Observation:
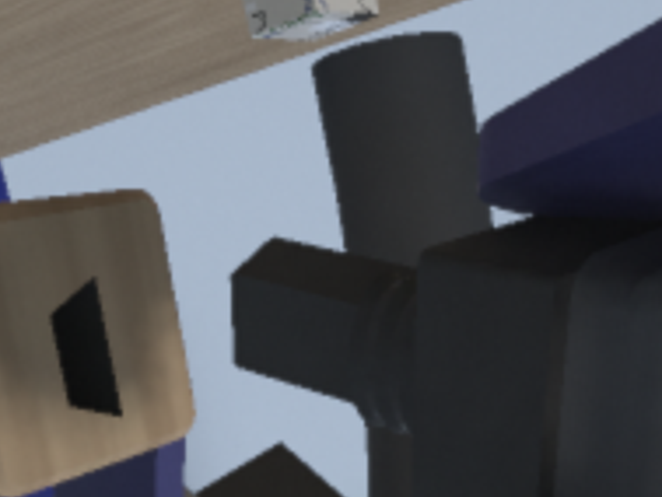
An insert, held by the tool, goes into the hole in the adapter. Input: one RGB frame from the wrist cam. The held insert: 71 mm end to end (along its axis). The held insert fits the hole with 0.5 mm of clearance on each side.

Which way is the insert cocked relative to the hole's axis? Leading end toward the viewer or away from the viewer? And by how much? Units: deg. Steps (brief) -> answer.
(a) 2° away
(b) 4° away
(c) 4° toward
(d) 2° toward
If it were straight, the insert would be seen about 44° from end-on
It's seen about 48° from end-on
Its rear end leans 48 - 44 = 4° away from the viewer, so its leading end points toward the viewer
Final answer: c
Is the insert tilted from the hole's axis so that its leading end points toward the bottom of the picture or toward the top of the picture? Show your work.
Leading end at (251, 313)
30 mm back along its center line: (526, 389)
If it were straight, that would be at (523, 312)
The difference has a component of 77.2 px toward the bottom of the picture
At about 12.89 px/mm, that's 77.2 / 12.89 = 6.0 mm
Its rear end leans asin(6.0 / 30) = 12° that way, so its leading end points toward the top of the picture
Final answer: up
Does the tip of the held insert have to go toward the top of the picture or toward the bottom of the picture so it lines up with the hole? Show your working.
Leading end at (251, 313), hole at (84, 354)
Gap along the axis ≈ 22.8 mm
Pushed straight in, it lands at (98, 314)
Its miss has a component of 40.3 px toward the top of the picture
Scale that way ≈ 9.7 px/mm
Offset = 40.3 / 9.7 = 4.2 mm
Final answer: down
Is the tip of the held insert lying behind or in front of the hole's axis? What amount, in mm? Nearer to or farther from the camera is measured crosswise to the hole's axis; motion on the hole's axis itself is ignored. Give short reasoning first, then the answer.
Leading end at (251, 313), hole at (84, 354)
Gap along the axis ≈ 22.8 mm
Pushed straight in, it lands at (98, 314)
Its miss has a component of 14.2 px away from the viewer
Scale that way ≈ 8.04 px/mm
Offset = 14.2 / 8.04 = 1.8 mm
Final answer: behind, 1.8 mm
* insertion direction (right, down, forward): [-0.79, -0.08, 0.61]
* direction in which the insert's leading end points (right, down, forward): [-0.80, -0.27, 0.53]
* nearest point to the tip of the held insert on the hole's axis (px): (237, 358)
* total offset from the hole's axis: 4.5 mm
